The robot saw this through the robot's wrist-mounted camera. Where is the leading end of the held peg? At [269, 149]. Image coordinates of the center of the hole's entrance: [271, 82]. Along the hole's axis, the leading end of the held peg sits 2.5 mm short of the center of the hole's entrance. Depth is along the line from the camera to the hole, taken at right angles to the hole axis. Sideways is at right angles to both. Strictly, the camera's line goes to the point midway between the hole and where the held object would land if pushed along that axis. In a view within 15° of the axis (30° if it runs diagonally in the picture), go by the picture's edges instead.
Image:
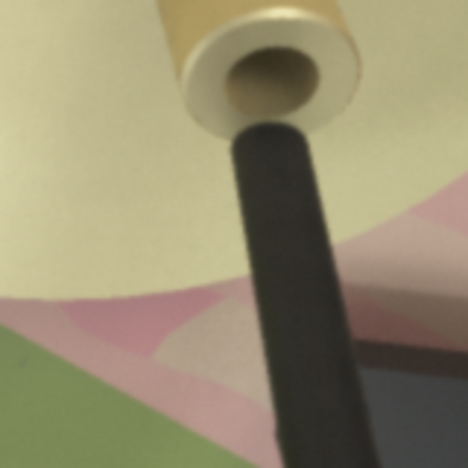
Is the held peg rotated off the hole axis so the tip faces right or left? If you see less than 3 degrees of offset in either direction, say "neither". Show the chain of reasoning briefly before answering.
Tip at [269, 149]
20 mm back along its center line: [315, 382]
If it were straight, that would be at [343, 375]
The difference has a component of 29.6 px left
At about 15.9 px/mm, that's 29.6 / 15.9 = 1.9 mm
Its back end leans asin(1.9 / 20) = 5° that way, so its tip points right
=> right

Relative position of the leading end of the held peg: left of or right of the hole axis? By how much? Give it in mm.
left, 1.7 mm

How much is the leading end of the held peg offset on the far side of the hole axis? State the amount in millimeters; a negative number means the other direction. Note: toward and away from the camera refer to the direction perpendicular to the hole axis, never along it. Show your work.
Tip at [269, 149], hole at [271, 82]
Gap along the axis ≈ 2.5 mm
Pushed straight in, it lands at [261, 125]
Its miss has a component of 38.9 px away from the camera
Scale that way ≈ 9.78 px/mm
Offset = 38.9 / 9.78 = 4.0 mm
=> +4.0

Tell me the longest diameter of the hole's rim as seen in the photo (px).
97 px

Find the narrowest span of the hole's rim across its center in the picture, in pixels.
70 px

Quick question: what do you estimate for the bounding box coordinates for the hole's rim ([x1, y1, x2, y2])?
[224, 46, 319, 118]

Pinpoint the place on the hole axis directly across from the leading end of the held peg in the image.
[279, 105]

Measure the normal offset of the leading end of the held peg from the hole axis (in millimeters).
4.3 mm
